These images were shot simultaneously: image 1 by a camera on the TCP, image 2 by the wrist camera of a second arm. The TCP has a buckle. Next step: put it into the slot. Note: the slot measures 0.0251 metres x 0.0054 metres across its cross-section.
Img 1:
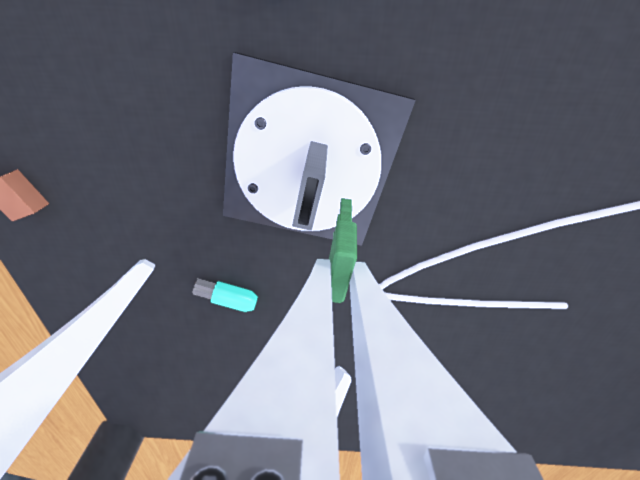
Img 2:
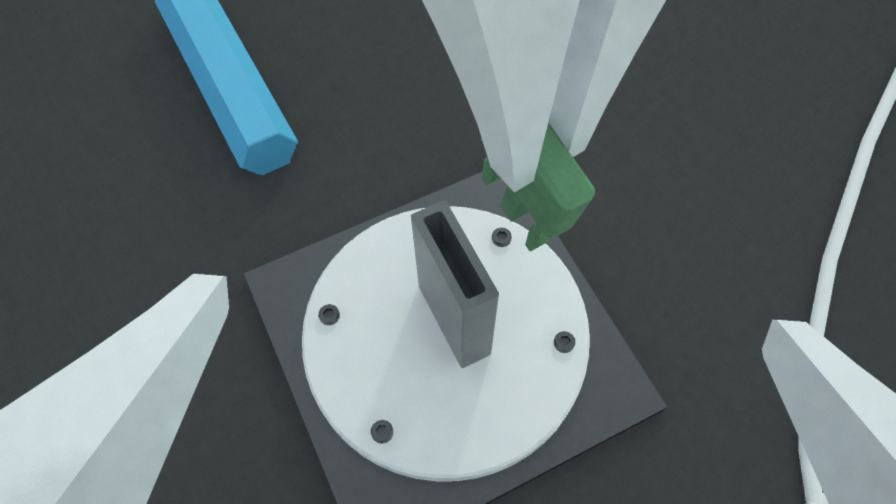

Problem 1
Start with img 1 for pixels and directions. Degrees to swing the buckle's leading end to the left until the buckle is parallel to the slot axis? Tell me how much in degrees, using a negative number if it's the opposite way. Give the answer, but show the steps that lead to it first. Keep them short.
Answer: Leading end at (342, 218)
30 mm back along its center line: (340, 268)
If it were straight, that would be at (343, 258)
The difference has a component of 1.8 px to the left
At about 2.66 px/mm, that's 1.8 / 2.66 = 0.7 mm
Its tail end leans asin(0.7 / 30) = 1° that way, so its leading end points to the right
Answer: 1
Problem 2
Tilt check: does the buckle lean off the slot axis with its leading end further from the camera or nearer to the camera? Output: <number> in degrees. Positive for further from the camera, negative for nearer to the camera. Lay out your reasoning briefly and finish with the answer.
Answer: If it were straight, the buckle would be seen about 30° from end-on
It's seen about 40° from end-on
Its tail end leans 40 - 30 = 10° further from the camera, so its leading end points nearer to the camera
Answer: -10
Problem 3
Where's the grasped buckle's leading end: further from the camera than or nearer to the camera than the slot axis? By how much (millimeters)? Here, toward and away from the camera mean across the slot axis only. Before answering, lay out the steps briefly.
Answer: Img 1: leading end at (342, 218), slot at (307, 202)
Img 2: leading end at (513, 209), slot at (453, 253)
Let g be the gap along the axis, d the offset away from img 1's camera, and s the offset to the right in img 1
s ≈ 16.2 mm
In img 1 it looks 4.3 mm out along the axis: 0.46 g + 0.88 d - 0.1 s = 4.3
In img 2 it looks 10.5 mm out along the axis: 0.45 g - 0.72 d + 0.52 s = 10.5
Solving: g = 8.4 mm, d = 2.4 mm
Answer: further, 2.4 mm
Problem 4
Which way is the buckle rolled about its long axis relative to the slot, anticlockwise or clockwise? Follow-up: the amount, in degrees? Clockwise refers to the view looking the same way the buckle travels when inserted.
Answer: anticlockwise, 5°
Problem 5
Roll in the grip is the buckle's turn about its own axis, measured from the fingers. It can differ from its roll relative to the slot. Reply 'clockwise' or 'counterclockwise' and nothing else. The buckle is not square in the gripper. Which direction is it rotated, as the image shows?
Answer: clockwise
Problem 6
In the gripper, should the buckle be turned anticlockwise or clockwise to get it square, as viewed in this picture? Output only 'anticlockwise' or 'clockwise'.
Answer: anticlockwise
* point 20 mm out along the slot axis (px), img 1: (304, 224)
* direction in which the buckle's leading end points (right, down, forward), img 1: [0.08, -0.69, 0.72]
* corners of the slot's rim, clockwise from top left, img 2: (422, 218), (441, 210), (487, 290), (467, 300)
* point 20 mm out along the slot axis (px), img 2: (453, 213)
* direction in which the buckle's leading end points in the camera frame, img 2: [-0.08, 0.31, 0.95]
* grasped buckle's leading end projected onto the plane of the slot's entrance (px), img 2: (511, 226)
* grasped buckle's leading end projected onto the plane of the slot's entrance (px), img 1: (342, 209)
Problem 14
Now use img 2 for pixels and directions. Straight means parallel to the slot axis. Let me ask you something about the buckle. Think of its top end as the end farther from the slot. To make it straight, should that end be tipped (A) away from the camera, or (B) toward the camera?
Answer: A
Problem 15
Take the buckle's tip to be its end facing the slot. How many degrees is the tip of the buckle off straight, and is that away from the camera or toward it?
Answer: 8°, away from the camera
